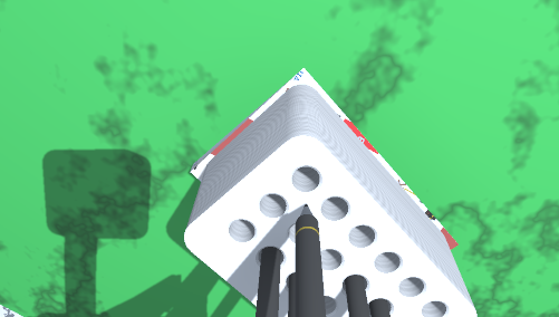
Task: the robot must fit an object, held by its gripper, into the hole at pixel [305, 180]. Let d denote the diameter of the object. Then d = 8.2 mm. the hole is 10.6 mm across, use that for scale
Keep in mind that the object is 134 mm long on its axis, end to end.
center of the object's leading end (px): (306, 204)
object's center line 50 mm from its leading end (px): (308, 269)
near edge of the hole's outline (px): (305, 167)
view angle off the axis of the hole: 26 degrees
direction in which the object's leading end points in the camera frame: [0.03, -0.48, 0.88]
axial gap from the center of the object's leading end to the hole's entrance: 1.1 mm
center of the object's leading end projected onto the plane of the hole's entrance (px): (306, 203)
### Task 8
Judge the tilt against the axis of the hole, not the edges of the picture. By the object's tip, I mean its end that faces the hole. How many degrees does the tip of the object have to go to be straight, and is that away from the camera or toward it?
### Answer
6°, toward the camera
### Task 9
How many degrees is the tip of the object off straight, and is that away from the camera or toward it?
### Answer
6°, away from the camera
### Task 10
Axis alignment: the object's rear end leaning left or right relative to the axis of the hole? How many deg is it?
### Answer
0 degrees
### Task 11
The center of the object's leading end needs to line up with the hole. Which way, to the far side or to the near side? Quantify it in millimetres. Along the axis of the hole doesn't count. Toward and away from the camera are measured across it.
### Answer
near side, 9.5 mm
